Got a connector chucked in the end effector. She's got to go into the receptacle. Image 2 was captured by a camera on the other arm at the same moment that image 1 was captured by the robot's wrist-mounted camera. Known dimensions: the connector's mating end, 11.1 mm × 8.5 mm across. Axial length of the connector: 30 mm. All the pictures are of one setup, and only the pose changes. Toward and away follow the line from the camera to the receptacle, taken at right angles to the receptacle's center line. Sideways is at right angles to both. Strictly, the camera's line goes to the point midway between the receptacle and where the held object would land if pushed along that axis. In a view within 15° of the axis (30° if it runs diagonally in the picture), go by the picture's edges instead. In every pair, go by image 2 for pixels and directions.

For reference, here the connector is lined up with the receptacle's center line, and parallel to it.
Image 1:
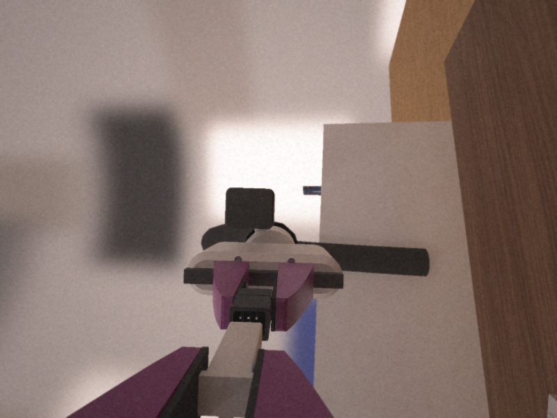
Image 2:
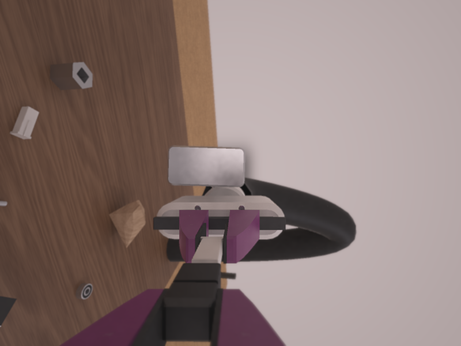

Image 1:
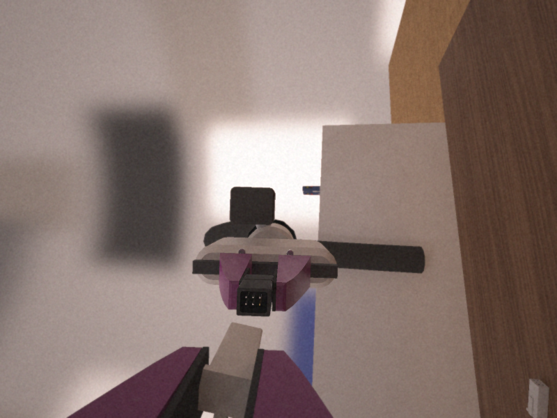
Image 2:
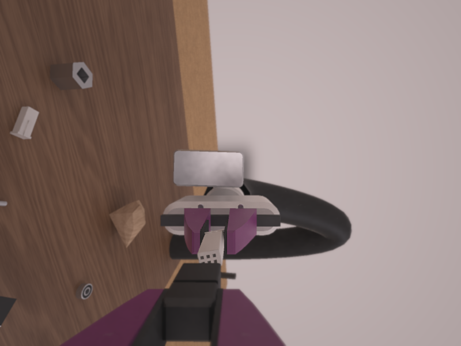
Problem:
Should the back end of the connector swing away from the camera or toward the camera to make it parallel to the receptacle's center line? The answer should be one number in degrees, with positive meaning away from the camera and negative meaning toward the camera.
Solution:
2.4
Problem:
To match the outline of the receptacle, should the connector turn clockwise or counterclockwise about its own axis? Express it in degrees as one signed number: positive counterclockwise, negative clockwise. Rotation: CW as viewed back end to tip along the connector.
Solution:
10.6
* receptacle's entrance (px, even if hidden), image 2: [201, 279]
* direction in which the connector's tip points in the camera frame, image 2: [0.00, 0.05, -1.00]

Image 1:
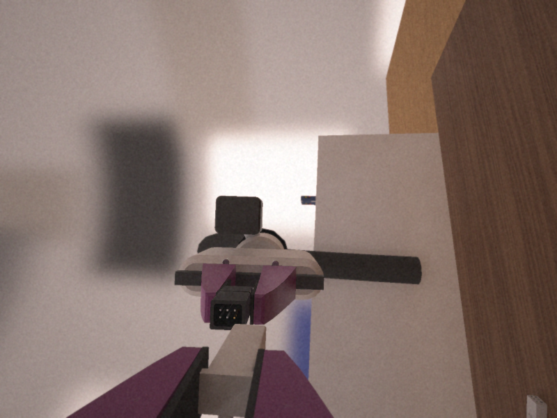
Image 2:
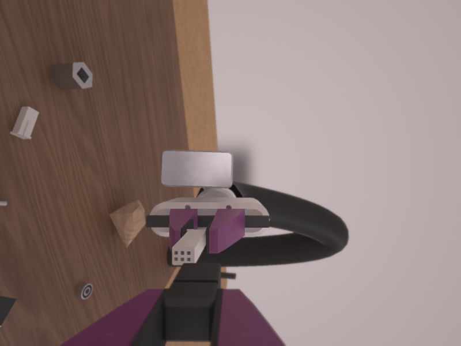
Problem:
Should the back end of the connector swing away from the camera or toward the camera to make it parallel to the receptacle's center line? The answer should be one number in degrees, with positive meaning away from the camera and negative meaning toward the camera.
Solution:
1.2
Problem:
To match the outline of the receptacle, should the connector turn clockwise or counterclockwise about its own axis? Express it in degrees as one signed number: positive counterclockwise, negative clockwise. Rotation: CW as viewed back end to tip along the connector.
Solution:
0.0
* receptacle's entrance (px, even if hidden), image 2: [201, 279]
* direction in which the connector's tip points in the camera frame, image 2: [-0.06, 0.00, -1.00]

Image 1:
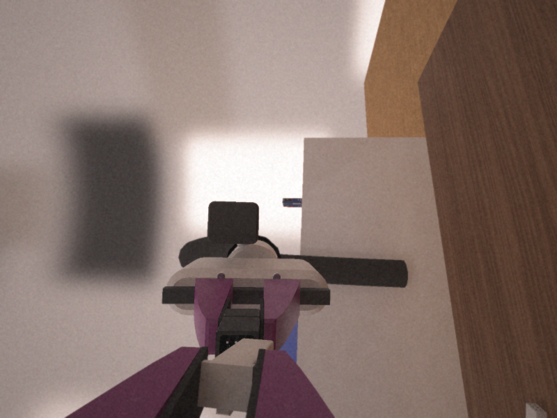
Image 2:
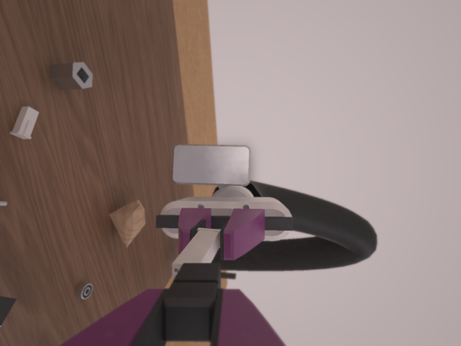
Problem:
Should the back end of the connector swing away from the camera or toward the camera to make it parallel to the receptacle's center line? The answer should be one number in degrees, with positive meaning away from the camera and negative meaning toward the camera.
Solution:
16.4
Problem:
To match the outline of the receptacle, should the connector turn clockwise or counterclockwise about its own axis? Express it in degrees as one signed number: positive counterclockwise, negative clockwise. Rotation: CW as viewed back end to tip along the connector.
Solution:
0.0
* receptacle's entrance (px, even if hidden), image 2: [201, 279]
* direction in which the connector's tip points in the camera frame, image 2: [-0.23, 0.21, -0.95]
